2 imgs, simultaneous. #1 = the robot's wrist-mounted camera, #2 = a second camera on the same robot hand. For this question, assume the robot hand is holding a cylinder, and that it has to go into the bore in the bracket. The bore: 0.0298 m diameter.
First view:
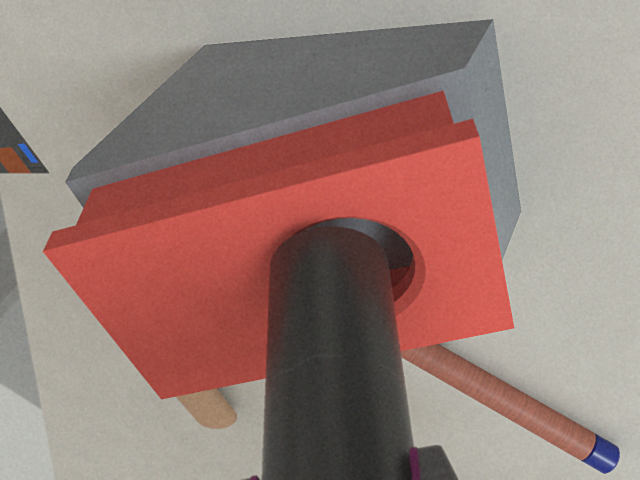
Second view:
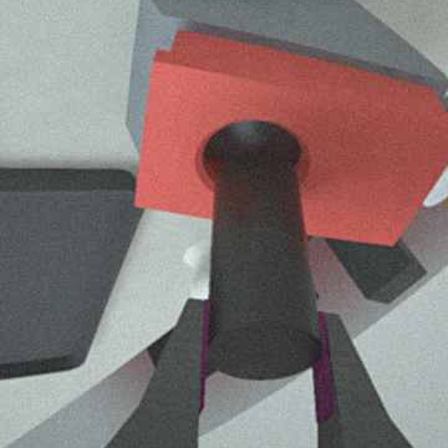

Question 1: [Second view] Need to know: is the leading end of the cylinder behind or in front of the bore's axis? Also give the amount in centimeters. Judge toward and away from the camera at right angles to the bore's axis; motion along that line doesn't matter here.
0.62 cm behind
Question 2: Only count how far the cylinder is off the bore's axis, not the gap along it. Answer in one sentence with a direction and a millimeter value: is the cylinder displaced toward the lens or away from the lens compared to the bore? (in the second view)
It is displaced 6.2 mm away from the lens.
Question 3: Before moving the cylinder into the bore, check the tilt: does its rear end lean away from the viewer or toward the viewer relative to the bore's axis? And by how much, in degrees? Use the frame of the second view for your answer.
5° toward
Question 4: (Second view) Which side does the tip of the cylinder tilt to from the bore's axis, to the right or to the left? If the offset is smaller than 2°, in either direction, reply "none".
none
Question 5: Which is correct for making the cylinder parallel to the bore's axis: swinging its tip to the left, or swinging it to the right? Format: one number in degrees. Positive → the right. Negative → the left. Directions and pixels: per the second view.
1
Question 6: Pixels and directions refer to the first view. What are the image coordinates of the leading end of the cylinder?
(329, 269)
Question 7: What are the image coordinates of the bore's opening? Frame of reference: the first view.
(348, 277)
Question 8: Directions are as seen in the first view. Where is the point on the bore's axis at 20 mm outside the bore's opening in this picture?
(351, 348)
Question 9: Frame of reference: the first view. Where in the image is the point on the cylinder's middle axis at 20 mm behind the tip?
(333, 347)
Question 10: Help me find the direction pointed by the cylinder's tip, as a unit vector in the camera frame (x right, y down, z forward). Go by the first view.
[-0.03, -0.71, 0.71]
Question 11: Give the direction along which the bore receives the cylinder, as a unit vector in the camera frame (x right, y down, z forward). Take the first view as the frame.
[0.00, -0.65, 0.76]
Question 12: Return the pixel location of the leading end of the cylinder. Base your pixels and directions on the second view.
(256, 185)
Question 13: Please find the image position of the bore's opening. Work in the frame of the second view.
(252, 164)
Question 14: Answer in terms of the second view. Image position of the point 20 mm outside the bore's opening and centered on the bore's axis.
(252, 216)
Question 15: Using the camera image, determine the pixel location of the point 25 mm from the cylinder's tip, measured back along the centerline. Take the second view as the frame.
(259, 248)
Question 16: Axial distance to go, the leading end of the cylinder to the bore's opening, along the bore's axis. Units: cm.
0.24 cm
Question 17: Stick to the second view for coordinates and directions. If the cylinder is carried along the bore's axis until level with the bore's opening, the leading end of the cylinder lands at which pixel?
(256, 180)
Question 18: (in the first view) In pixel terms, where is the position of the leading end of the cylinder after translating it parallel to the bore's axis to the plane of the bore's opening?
(328, 261)
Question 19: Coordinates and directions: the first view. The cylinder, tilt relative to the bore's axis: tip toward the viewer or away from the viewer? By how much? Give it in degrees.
5° toward
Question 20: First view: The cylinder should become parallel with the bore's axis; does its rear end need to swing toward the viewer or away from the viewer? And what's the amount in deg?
5° toward
